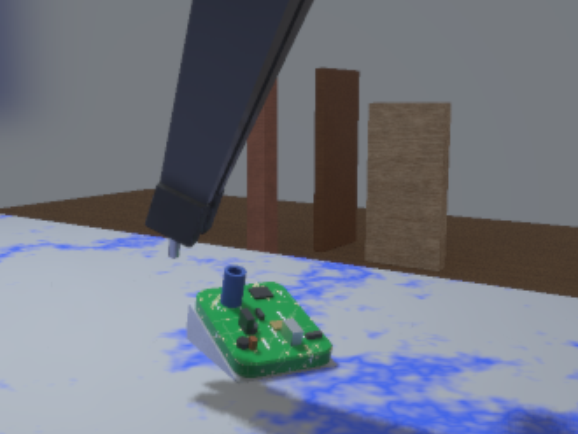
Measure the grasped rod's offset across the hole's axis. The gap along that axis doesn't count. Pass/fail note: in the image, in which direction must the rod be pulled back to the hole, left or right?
Right

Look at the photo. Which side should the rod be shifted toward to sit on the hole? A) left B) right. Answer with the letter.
B

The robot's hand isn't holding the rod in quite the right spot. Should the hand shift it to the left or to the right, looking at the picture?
It should shift it to the right.

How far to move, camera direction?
22.0 mm away from the camera.

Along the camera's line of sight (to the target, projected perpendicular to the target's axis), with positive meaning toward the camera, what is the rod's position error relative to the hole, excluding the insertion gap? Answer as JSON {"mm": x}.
{"mm": 22.0}

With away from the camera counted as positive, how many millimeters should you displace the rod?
22.0 mm
